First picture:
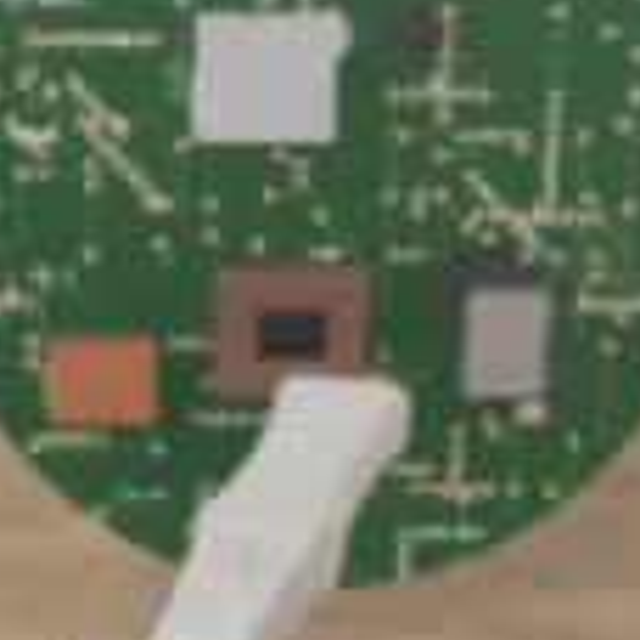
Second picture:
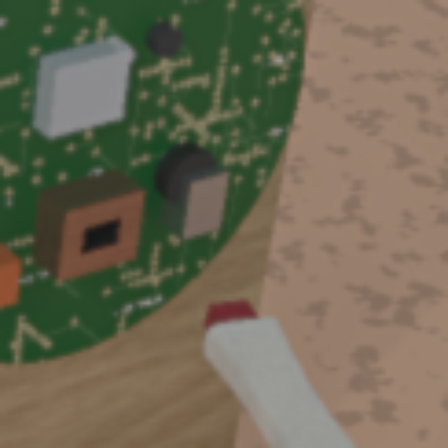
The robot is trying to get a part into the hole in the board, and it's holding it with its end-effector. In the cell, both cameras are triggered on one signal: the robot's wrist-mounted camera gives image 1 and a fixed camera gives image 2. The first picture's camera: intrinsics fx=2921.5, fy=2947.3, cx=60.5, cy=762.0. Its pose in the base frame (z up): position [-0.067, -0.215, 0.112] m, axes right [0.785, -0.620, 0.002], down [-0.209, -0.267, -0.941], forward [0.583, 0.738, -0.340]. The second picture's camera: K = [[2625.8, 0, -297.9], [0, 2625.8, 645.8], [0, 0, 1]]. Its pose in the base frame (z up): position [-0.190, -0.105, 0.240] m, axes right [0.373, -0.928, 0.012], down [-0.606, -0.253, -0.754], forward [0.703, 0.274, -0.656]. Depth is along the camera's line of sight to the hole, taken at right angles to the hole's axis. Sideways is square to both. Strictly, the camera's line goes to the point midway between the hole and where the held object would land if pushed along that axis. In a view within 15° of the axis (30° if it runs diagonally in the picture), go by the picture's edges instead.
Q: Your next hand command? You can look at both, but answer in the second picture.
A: Tilt the part's back end 13 degrees toward the top of the picture and 6 degrees away from the viewer, pivoting on its leading end. Move the part 2 mm toward the bottom of the picture and 3 mm toward the viewer. Then guide it straight in.
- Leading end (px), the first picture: (354, 394)
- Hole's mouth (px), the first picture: (290, 333)
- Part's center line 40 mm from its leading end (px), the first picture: (240, 592)
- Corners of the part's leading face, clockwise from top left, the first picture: (321, 369), (390, 374), (388, 419), (319, 413)
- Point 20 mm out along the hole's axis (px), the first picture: (303, 391)
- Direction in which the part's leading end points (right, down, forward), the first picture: [0.26, -0.40, 0.88]
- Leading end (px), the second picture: (224, 311)
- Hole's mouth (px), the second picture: (101, 236)
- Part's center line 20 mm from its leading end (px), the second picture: (292, 418)
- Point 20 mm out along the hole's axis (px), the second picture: (197, 317)
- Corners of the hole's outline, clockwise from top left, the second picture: (83, 228), (121, 216), (118, 244), (80, 255)
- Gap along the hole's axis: 20 mm
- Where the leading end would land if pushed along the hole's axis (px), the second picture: (125, 229)
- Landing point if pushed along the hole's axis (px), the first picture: (337, 335)
